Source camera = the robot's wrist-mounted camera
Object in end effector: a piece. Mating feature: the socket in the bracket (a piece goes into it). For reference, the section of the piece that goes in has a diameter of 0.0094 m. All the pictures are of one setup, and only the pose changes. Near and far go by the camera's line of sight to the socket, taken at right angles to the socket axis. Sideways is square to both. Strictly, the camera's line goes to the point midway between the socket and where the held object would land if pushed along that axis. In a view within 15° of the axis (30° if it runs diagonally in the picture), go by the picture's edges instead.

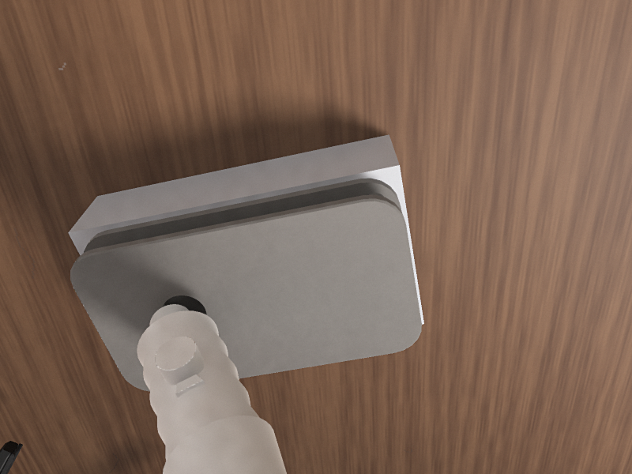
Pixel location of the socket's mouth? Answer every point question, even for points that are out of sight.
(184, 313)
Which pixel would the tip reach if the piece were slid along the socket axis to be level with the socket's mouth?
(172, 314)

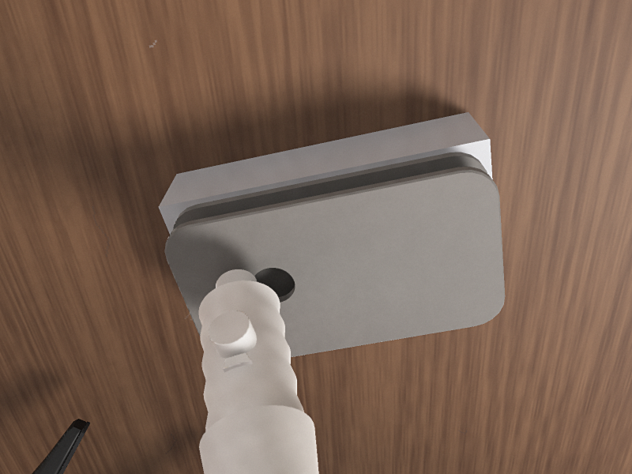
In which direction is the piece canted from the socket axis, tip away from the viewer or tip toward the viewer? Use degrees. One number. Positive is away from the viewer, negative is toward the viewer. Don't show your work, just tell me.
-7
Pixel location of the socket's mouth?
(273, 285)
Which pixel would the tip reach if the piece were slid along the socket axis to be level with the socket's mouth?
(237, 276)

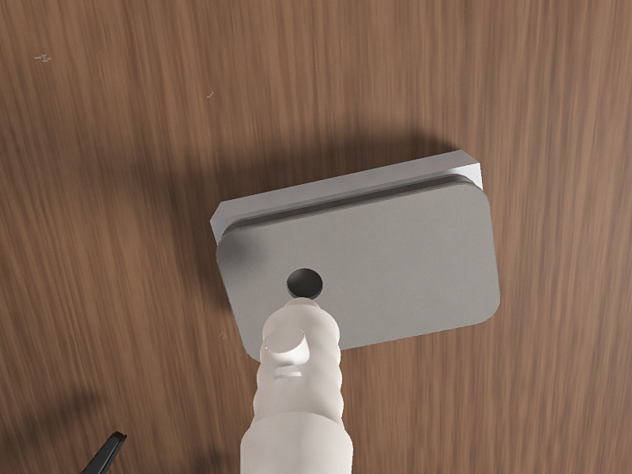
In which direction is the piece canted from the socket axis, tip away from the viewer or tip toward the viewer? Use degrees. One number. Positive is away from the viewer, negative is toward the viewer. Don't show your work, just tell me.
-10
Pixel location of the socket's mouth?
(304, 285)
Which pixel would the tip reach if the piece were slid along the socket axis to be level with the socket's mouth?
(303, 275)

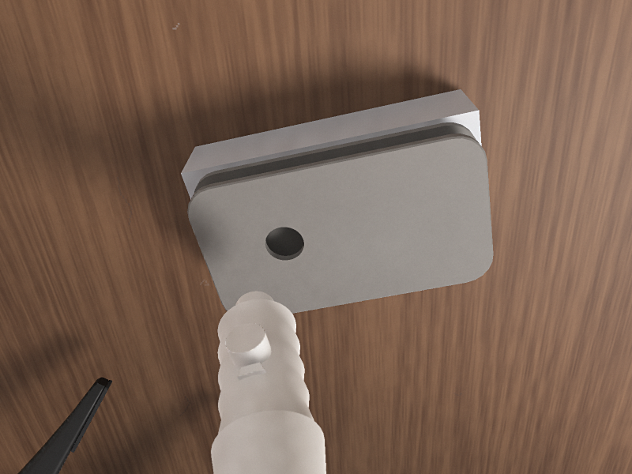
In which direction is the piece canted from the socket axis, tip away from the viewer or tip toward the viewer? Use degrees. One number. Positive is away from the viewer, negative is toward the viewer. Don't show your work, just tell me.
-1
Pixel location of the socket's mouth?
(284, 243)
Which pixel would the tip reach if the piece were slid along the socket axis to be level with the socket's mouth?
(262, 262)

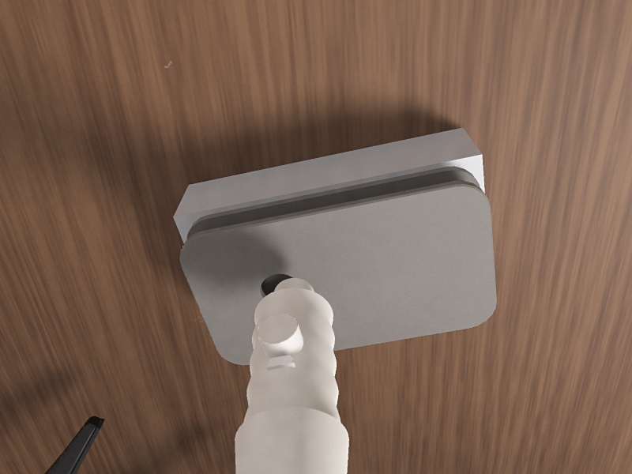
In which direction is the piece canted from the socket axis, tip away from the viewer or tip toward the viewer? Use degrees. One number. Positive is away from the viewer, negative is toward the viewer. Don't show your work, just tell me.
-5
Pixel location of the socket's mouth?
(280, 290)
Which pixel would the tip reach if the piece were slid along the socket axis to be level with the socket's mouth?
(295, 273)

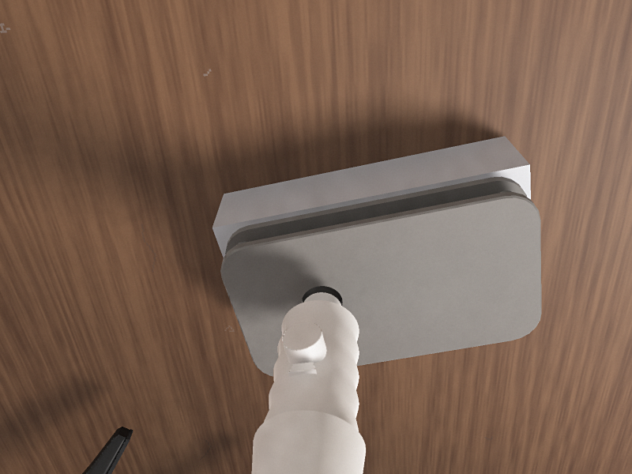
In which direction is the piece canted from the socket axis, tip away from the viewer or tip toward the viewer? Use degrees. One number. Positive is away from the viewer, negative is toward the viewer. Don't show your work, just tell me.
-1
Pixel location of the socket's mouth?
(322, 302)
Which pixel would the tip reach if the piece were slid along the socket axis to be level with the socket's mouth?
(322, 296)

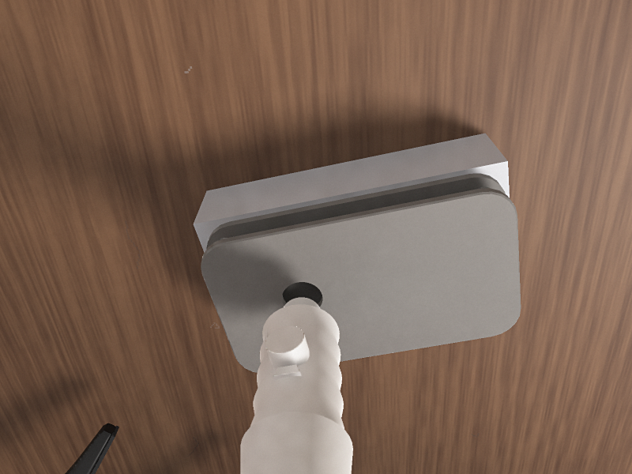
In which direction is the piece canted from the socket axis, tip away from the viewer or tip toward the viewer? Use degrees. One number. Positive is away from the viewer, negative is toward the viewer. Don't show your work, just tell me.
0
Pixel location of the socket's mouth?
(302, 298)
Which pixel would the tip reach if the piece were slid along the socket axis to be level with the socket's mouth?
(302, 298)

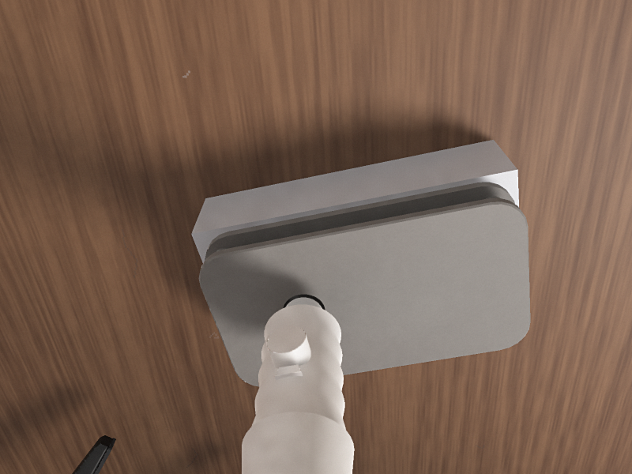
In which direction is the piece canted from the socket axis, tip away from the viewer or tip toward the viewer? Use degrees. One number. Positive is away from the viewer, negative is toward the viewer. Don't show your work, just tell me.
0
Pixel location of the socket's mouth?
(304, 311)
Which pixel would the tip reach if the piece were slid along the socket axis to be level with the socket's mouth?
(303, 311)
